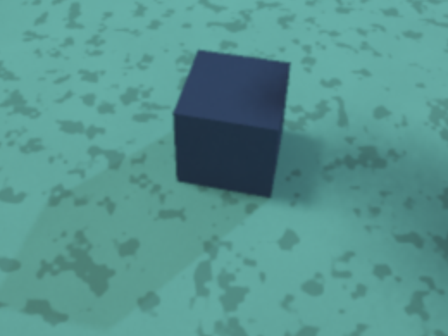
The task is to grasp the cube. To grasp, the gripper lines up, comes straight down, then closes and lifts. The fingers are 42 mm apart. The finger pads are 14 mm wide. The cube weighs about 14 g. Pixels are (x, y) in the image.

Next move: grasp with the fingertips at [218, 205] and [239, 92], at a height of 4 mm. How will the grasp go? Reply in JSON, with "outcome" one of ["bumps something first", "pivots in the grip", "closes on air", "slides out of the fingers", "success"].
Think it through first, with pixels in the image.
Way in: clear.
The fingers overlap it by 22 mm from their tips.
Width at the pads: 25 mm
Once gripped, the pads press on it head-on.
Weight: about 14 g
Center of mass: [233, 122], 1 mm horizontally from the middle of where it's gripped
The pads can hold that.
Answer: {"outcome": "success"}
